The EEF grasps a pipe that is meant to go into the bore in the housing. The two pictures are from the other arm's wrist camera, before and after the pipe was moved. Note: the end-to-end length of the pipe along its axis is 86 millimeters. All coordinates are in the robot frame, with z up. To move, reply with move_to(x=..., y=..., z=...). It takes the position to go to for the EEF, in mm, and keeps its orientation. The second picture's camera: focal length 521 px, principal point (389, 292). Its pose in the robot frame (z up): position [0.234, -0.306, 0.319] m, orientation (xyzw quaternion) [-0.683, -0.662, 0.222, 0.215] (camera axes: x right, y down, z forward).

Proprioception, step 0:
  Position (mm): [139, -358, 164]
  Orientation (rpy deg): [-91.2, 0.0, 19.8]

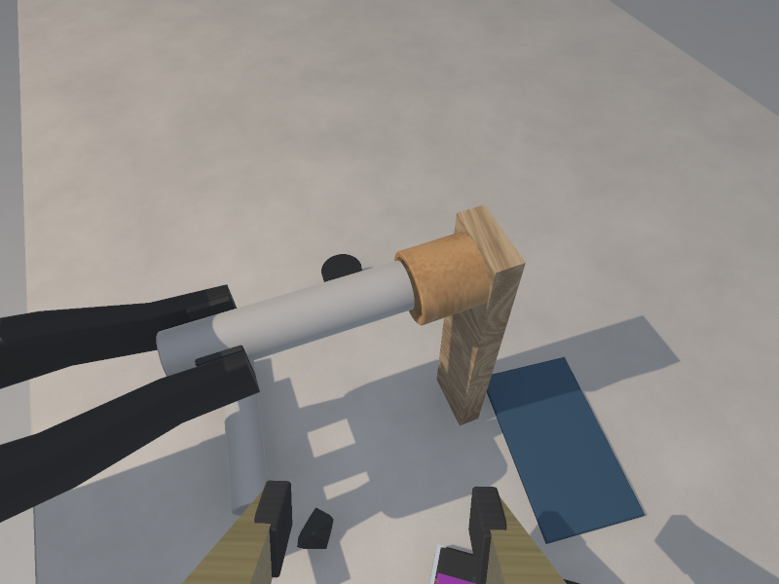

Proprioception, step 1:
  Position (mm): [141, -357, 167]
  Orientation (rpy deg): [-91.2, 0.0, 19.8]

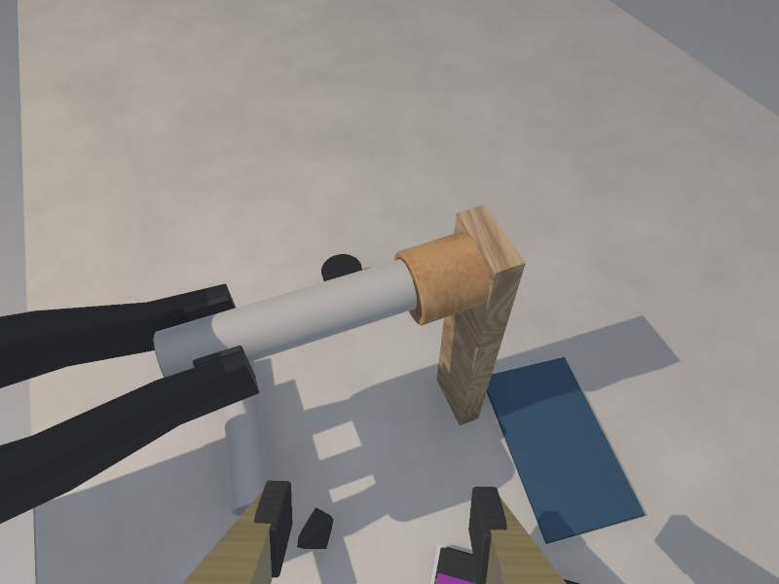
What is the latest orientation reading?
[-91.2, 0.0, 19.8]
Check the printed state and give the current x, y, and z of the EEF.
[141, -357, 167]
